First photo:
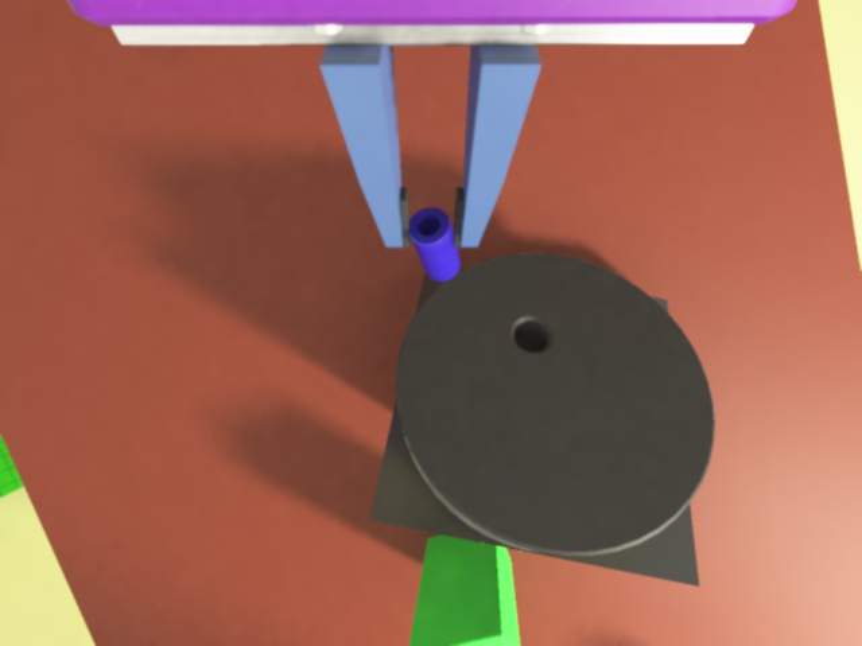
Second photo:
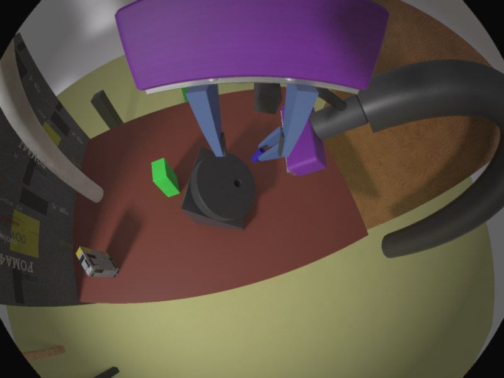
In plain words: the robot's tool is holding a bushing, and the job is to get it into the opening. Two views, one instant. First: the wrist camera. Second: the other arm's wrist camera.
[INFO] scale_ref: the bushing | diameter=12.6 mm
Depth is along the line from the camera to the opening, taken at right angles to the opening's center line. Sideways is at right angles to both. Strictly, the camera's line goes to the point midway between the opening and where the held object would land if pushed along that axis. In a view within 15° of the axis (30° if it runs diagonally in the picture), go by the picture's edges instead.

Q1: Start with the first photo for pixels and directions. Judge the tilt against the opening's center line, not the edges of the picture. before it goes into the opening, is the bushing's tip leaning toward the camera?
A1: no
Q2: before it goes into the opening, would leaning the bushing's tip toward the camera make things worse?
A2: no
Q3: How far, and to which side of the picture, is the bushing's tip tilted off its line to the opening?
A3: 6° to the right
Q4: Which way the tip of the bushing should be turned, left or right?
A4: It should be turned to the left.
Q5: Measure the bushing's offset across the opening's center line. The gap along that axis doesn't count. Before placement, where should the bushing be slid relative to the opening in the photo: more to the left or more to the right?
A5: It should be slid more to the right.
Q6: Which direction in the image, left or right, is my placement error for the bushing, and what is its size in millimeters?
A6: Left, 39.0 mm
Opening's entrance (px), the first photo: (532,334)
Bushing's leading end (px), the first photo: (442,264)
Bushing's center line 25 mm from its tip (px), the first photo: (429,228)
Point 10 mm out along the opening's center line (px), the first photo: (537,323)
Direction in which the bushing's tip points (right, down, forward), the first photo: [0.17, 0.29, 0.94]
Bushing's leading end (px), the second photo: (254,159)
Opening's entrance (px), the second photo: (237,183)
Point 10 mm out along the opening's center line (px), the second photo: (240,181)
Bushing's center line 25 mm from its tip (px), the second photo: (261,151)
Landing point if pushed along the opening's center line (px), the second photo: (242,165)
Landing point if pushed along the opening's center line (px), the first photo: (441,312)
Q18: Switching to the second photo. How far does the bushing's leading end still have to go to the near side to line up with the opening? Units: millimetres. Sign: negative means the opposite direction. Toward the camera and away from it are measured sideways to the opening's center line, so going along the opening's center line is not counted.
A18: 30.9
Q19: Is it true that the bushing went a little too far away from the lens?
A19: Yes
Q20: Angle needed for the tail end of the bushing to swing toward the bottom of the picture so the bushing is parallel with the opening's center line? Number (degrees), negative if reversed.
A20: 14
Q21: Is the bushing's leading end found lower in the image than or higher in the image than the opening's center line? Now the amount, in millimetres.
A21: Higher, 23.8 mm
